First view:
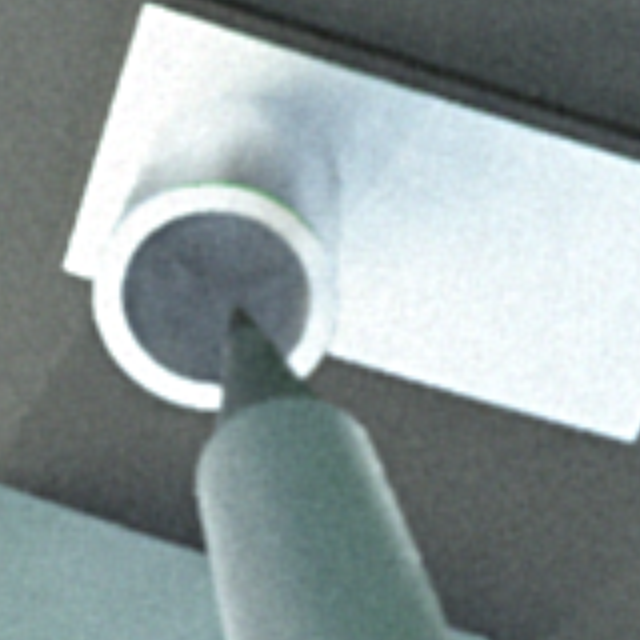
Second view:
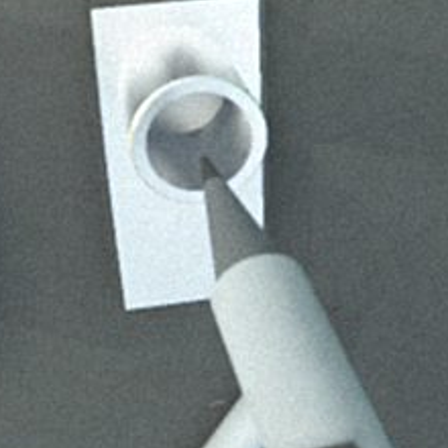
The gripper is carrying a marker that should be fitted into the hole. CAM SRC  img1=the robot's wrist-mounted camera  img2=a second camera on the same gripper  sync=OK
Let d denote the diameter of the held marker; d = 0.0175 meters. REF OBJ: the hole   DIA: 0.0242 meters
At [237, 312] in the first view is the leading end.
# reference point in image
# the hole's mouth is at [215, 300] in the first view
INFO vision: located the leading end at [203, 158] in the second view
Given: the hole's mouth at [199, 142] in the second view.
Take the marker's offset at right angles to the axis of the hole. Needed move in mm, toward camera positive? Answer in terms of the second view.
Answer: 3 mm
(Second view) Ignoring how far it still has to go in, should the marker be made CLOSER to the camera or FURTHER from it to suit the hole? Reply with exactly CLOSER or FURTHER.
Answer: CLOSER
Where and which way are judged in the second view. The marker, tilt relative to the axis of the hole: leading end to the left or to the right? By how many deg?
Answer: Left, 0.7 degrees
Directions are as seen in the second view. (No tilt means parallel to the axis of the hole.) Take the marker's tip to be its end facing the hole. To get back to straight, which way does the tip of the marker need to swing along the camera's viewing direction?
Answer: Away from the camera
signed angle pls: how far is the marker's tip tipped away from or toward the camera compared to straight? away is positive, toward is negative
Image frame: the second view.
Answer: -10.7°
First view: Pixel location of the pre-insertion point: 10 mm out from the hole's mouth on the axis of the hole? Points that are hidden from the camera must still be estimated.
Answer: [207, 333]
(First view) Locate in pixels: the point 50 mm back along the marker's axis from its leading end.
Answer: [299, 520]
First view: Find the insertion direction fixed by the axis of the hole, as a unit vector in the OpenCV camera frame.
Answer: [0.06, -0.19, 0.98]
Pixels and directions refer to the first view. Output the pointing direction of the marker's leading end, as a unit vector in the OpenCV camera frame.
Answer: [-0.13, -0.19, 0.97]
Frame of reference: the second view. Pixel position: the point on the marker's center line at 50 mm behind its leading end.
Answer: [272, 324]
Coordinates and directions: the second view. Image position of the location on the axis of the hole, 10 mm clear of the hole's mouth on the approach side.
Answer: [207, 162]
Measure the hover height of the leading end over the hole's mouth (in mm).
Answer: 2 mm
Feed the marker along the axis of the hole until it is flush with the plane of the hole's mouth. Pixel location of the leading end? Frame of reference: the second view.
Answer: [201, 154]
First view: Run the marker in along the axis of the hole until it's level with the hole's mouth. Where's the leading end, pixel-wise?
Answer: [238, 305]
